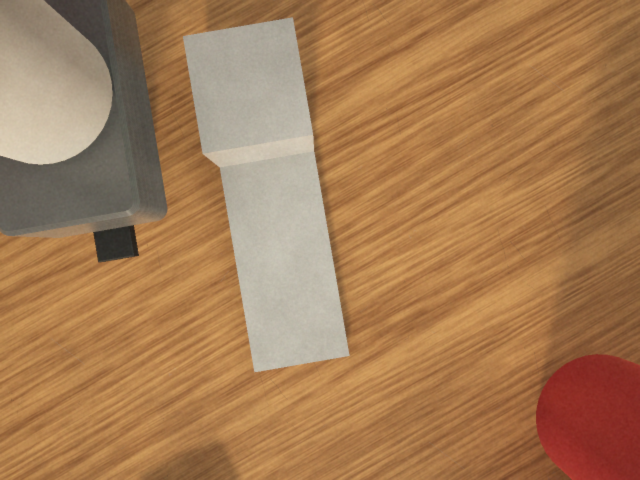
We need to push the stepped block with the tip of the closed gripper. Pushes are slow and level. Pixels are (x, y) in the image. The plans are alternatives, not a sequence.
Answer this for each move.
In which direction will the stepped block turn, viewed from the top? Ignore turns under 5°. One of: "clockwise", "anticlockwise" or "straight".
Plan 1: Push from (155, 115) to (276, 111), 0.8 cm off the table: clockwise
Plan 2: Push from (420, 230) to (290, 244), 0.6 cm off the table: clockwise
